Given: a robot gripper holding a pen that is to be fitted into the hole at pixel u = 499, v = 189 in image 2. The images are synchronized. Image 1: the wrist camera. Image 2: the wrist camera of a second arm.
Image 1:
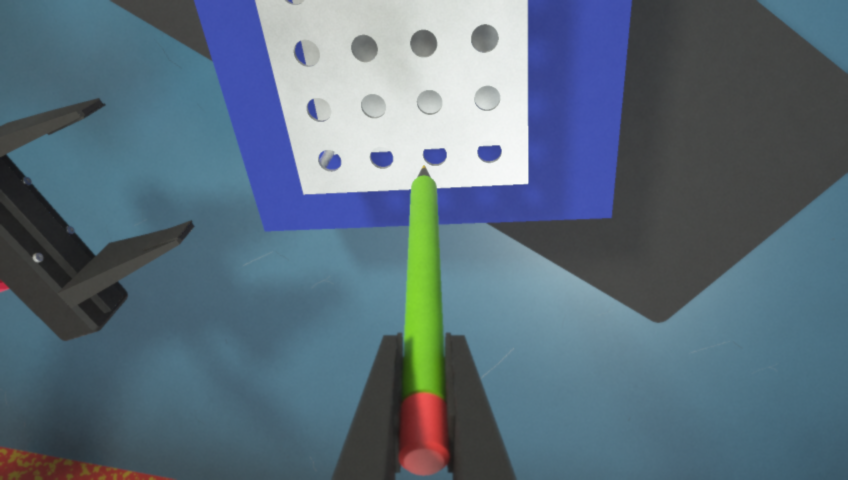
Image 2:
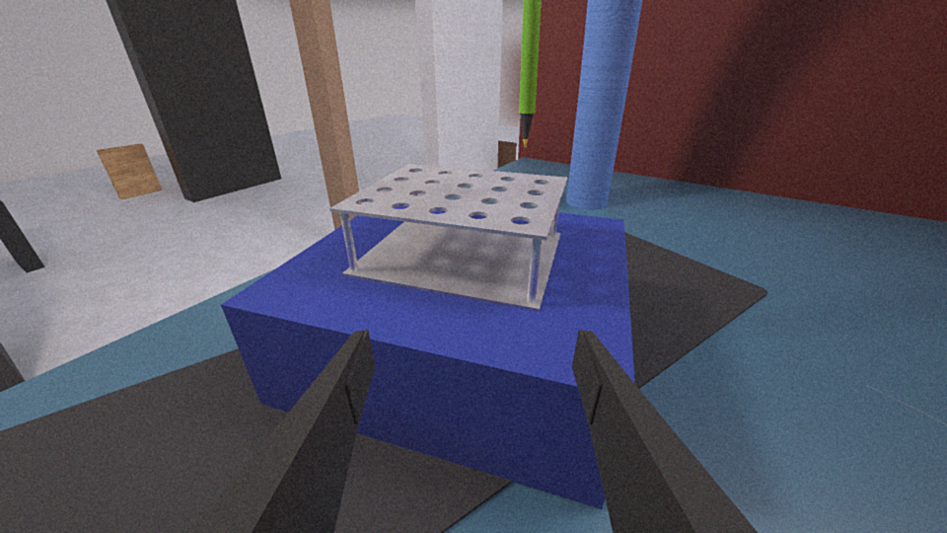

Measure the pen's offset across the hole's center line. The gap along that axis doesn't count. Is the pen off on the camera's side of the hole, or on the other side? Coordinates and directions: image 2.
the camera's side
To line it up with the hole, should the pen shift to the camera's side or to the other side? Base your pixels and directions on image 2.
the other side
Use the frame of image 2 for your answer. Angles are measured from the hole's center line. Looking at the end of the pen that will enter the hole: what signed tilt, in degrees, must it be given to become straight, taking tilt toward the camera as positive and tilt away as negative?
-6°
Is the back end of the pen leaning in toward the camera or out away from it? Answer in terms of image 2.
away
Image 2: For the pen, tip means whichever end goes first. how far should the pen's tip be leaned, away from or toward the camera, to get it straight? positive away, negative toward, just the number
+6°
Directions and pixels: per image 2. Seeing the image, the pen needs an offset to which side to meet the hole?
The left
